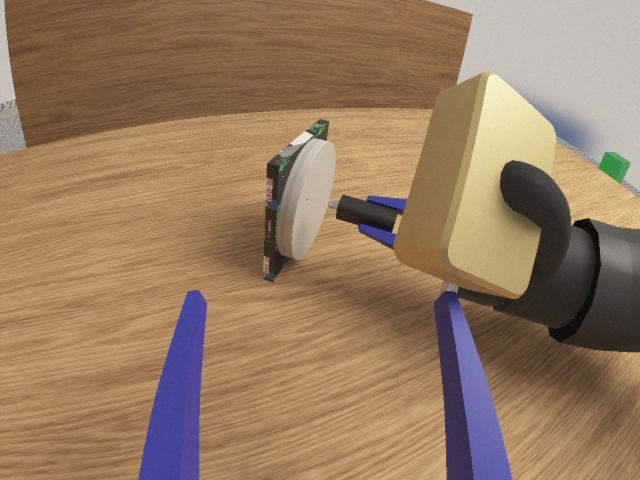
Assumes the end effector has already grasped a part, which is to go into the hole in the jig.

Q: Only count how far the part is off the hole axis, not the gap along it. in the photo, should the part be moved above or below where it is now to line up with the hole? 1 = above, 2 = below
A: 2
